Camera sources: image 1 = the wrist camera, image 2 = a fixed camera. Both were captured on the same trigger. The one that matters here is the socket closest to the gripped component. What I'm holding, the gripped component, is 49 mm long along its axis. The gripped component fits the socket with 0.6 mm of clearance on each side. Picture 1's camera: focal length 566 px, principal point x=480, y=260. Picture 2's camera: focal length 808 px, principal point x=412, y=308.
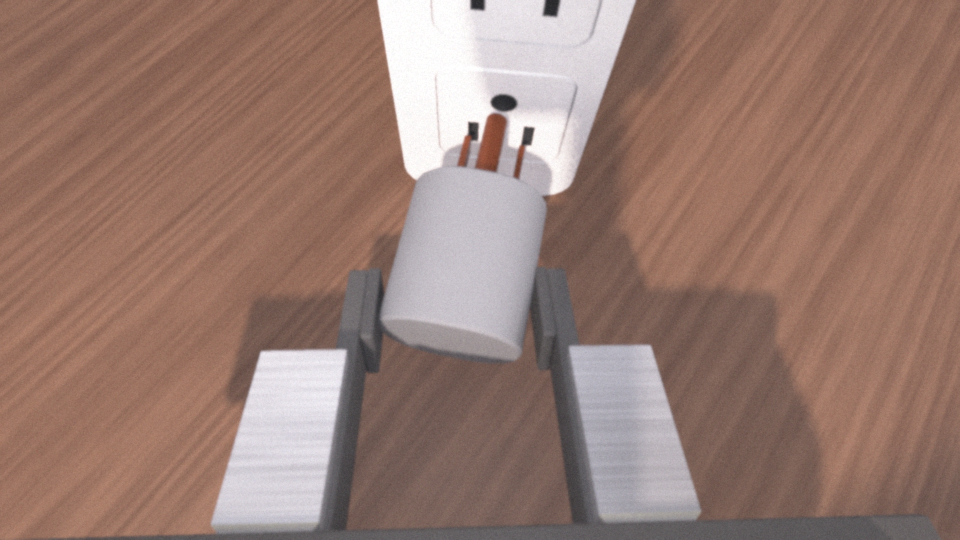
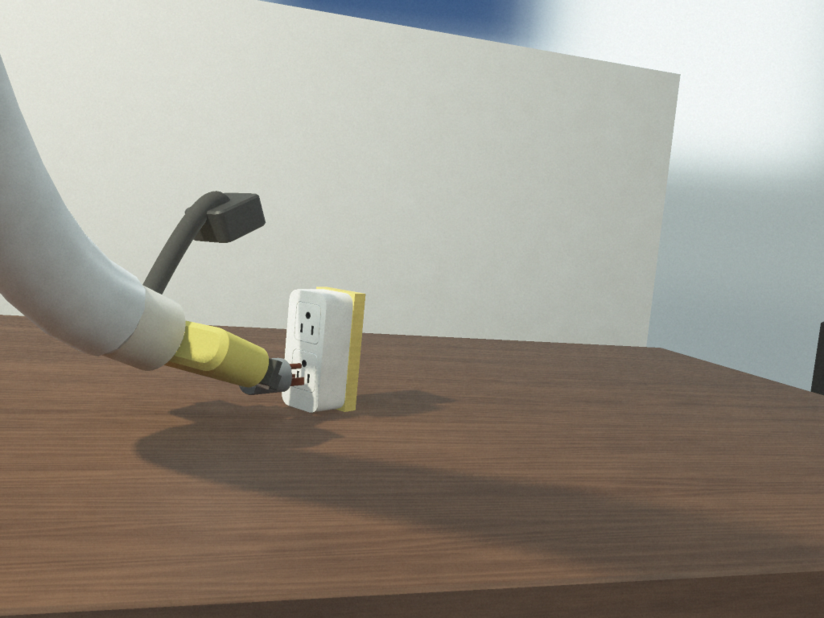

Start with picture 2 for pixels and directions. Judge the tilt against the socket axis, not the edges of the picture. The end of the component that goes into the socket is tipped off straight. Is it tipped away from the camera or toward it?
toward
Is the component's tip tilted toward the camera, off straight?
Yes.
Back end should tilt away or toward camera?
toward
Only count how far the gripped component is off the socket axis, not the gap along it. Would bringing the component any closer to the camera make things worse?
No
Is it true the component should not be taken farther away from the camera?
Yes
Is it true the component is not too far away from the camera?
No
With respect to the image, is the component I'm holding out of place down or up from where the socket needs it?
down
